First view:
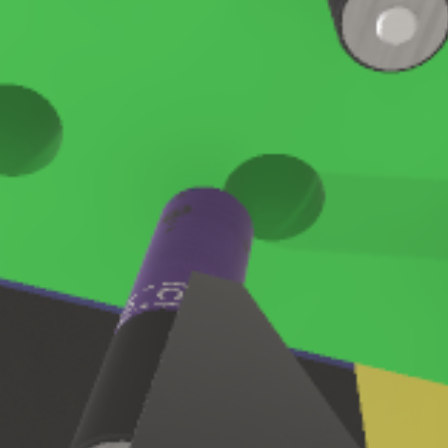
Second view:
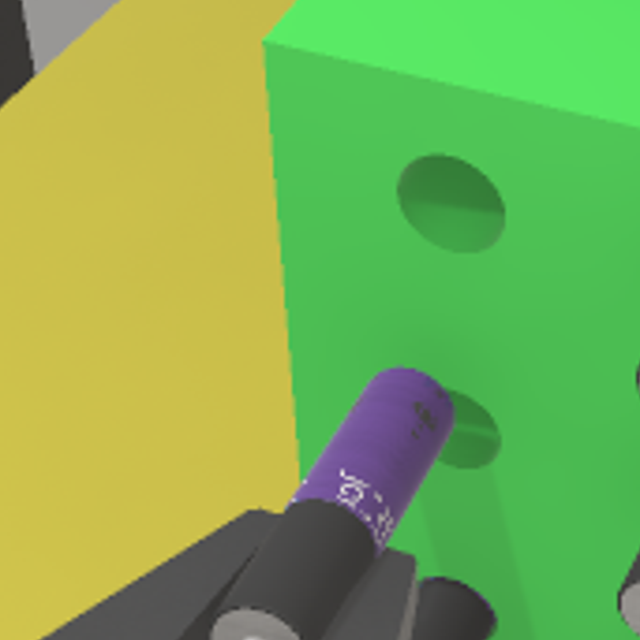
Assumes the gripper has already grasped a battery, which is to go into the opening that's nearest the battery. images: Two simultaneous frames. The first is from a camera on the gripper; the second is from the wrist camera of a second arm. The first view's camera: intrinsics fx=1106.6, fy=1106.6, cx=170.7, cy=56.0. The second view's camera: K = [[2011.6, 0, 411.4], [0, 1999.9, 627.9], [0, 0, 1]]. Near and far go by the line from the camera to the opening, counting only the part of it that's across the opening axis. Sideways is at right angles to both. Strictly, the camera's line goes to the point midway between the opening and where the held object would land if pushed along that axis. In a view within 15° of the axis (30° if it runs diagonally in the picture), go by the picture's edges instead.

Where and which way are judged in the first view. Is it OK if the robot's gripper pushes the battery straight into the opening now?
Not yet. Tilt the battery's tail end 8° to the right and 8° further from the camera, pivoting on its leading end. Shift the battery 7.7 mm to the right. Then guide it straight in.
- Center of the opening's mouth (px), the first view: [273, 198]
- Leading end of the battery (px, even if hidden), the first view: [206, 228]
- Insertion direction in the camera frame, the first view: [0.02, -0.43, 0.90]
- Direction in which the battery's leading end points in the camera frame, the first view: [0.16, -0.30, 0.94]
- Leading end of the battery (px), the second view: [410, 407]
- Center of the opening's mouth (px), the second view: [452, 429]
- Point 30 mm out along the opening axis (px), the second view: [339, 613]
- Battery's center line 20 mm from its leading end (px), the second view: [347, 508]
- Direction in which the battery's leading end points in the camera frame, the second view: [0.32, -0.59, 0.74]
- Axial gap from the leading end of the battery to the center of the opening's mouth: 5.8 mm
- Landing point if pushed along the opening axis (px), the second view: [431, 374]
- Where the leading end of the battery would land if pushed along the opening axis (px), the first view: [205, 200]
